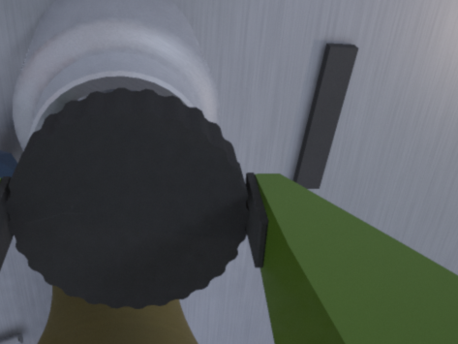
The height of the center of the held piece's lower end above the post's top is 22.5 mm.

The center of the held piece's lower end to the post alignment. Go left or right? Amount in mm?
Left, 2.7 mm

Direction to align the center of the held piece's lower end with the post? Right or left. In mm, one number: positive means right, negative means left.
-2.7

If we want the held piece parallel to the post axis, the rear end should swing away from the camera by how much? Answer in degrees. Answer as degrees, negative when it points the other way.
2

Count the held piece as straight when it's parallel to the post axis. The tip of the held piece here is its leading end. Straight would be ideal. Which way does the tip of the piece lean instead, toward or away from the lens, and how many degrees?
Away from the lens, 2°

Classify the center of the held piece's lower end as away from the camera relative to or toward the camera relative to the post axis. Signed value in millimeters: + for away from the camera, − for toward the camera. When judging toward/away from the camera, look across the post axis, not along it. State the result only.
-2.6

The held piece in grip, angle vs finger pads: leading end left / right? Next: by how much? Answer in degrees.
0°

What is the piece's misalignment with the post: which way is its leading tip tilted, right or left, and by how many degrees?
Right, 4 degrees

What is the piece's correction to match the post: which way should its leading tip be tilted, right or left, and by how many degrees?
Left, 4 degrees
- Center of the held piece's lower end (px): (131, 192)
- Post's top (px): (120, 157)
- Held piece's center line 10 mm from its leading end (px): (130, 214)
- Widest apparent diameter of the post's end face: 174 px
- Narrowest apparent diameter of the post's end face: 148 px
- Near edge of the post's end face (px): (115, 76)
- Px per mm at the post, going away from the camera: 2.9
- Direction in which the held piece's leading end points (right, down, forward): [-0.04, -0.53, 0.85]
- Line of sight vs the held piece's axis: 33°
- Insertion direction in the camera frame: [-0.12, -0.55, 0.83]
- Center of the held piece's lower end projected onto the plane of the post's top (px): (128, 149)
